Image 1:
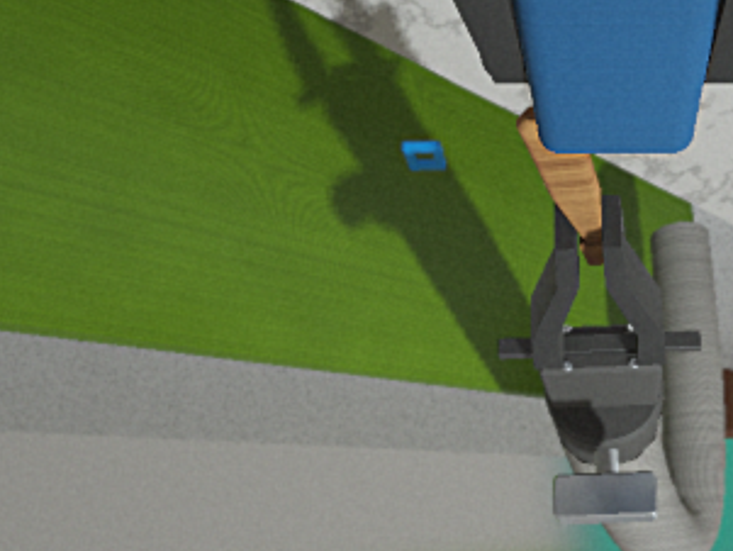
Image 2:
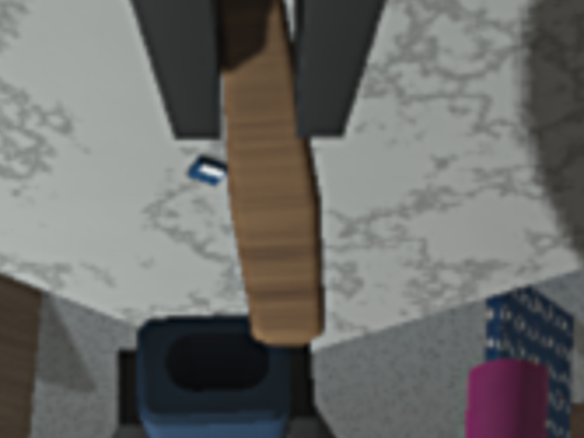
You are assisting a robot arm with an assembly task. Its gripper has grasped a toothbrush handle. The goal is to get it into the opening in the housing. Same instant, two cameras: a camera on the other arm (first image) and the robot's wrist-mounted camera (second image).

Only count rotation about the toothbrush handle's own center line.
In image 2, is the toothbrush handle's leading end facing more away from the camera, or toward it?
Away
